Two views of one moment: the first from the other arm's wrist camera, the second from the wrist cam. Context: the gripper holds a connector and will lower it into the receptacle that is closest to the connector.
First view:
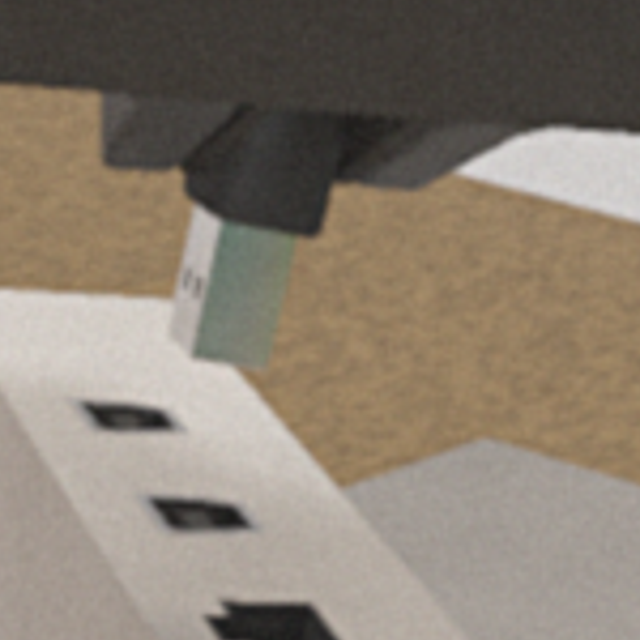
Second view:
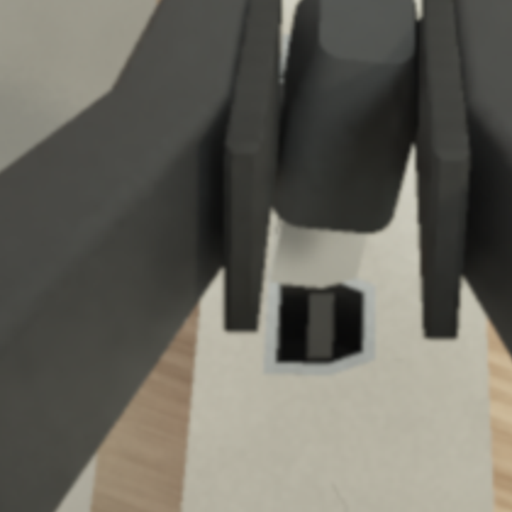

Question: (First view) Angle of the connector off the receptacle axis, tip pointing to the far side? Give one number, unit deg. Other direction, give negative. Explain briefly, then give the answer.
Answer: If it were straight, the connector would be seen about 75° from end-on
It's seen about 80° from end-on
Its top leans 80 - 75 = 5° to the far side, so its tip points to the near side
Answer: -5

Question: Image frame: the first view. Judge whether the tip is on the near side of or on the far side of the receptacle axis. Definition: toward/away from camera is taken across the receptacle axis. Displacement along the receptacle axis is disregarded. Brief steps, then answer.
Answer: The first view: tip at [218, 355], receptacle at [201, 515]
The second view: tip at [314, 247], receptacle at [320, 320]
Let g be the gap along the axis, d the offset away from the first view's camera, and s the offset to the right in the first view
s ≈ -0.3 mm
In the first view it looks 13.6 mm out along the axis: 0.95 g + 0.31 d = 13.6
In the second view it looks 6.0 mm out along the axis: 0.48 g + 0.84 d - 0.26 s = 6.0
Solving: g = 14.8 mm, d = -1.4 mm
Answer: Near side

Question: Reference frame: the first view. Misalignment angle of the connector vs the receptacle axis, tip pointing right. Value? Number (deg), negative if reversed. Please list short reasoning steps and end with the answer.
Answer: Tip at [218, 355]
20 mm back along its center line: [271, 121]
If it were straight, that would be at [248, 120]
The difference has a component of 23.0 px right
At about 12.07 px/mm, that's 23.0 / 12.07 = 1.9 mm
Its top leans asin(1.9 / 20) = 5° that way, so its tip points left
Answer: -5
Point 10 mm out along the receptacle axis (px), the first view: [215, 405]
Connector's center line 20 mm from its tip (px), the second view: [347, 100]
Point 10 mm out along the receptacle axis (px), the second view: [322, 264]
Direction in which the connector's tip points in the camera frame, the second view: [-0.14, 0.74, 0.66]
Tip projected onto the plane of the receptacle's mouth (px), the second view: [313, 333]
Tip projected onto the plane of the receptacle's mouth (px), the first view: [197, 519]

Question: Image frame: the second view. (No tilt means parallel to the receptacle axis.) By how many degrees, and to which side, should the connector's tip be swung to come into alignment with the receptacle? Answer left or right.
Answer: 7 degrees, right
